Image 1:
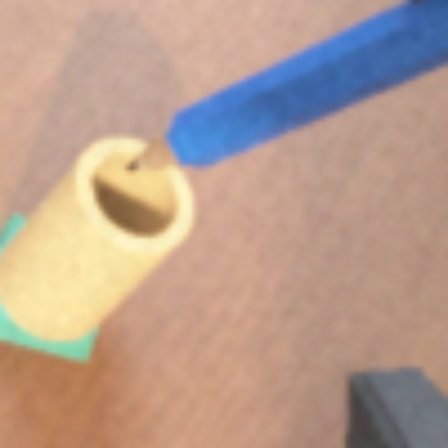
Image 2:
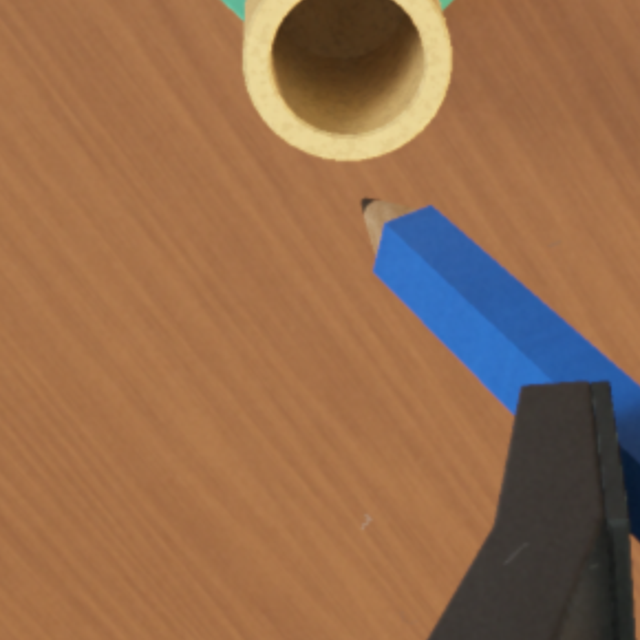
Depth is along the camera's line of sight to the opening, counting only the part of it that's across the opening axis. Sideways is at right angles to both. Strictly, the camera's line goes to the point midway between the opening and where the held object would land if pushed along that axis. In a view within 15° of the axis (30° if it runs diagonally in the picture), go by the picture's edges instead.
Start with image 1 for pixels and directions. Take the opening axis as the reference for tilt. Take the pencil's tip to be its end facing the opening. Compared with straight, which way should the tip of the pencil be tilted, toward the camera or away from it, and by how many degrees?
Toward the camera, 6.0°
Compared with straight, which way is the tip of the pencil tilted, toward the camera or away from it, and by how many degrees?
Away from the camera, 6.0°
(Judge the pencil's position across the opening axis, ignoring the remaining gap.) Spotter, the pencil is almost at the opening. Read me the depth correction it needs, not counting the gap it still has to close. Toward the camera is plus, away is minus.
-9.7 mm
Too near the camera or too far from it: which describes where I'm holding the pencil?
Too near the camera.
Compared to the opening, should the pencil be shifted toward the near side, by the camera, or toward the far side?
Toward the far side, 9.7 mm.
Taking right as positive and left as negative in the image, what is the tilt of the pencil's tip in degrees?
-14.2°
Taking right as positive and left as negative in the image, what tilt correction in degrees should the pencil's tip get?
14.2°
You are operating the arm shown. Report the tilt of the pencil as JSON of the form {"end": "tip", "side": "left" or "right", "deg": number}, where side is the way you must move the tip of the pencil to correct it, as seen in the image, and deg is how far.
{"end": "tip", "side": "right", "deg": 14.2}
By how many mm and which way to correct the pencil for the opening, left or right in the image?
3.6 mm right
